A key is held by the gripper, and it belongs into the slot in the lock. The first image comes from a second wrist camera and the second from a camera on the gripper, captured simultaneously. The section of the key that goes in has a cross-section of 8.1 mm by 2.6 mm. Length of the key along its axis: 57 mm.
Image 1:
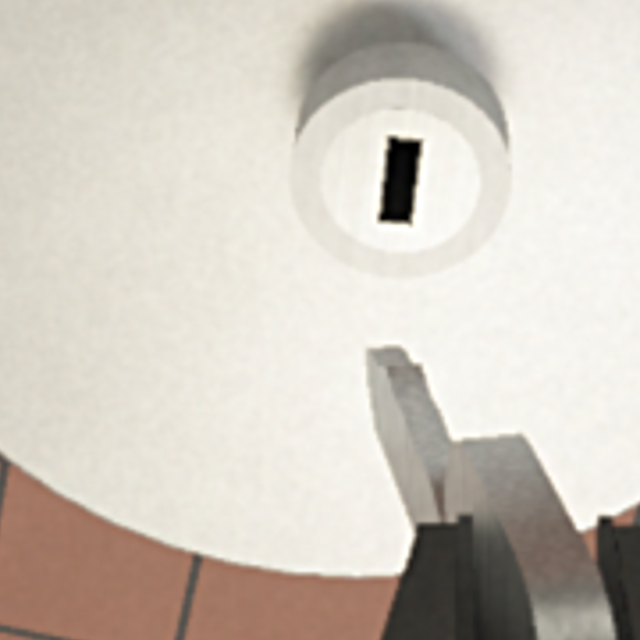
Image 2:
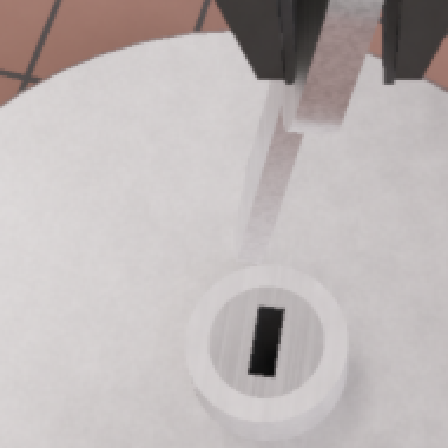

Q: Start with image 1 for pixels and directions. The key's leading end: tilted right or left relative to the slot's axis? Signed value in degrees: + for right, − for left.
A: -11
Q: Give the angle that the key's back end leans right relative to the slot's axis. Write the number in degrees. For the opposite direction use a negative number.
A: 11
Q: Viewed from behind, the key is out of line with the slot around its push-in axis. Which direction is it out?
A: Counterclockwise
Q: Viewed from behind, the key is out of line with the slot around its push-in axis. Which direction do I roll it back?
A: Clockwise
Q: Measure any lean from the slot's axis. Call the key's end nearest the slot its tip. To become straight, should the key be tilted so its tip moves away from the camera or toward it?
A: It should be tilted so its tip moves toward the camera.
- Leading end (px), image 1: (382, 360)
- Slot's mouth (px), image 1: (400, 181)
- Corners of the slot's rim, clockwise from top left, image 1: (386, 134), (424, 138), (413, 226), (376, 223)
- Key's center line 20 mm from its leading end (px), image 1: (434, 484)
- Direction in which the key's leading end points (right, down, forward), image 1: [-0.14, -0.26, 0.96]
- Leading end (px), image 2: (245, 242)
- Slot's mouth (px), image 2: (266, 341)
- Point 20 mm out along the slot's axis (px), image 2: (257, 280)
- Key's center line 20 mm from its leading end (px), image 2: (278, 132)
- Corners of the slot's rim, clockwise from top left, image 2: (258, 305), (285, 308), (274, 378), (247, 374)
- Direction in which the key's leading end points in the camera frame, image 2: [-0.19, 0.60, 0.78]
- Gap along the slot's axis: 0.0303 m
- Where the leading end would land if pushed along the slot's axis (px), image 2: (260, 340)
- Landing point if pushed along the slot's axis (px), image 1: (392, 180)
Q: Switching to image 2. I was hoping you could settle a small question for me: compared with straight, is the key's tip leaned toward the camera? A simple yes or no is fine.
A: Yes
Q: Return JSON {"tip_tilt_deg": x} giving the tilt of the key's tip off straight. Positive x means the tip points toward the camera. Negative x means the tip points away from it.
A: {"tip_tilt_deg": 6}
